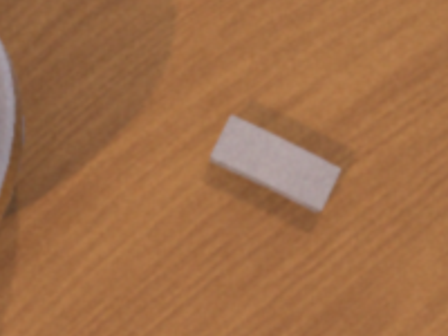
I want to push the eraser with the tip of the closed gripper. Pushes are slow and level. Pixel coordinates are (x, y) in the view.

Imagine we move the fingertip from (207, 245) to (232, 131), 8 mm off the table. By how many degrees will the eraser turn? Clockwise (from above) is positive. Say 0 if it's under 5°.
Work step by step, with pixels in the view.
In the view, it goes mostly up.
The center of mass is at (274, 163).
The push's line passes left of the center of mass.
Pushing up, left of the center of mass, turns it clockwise.
Answer: 39
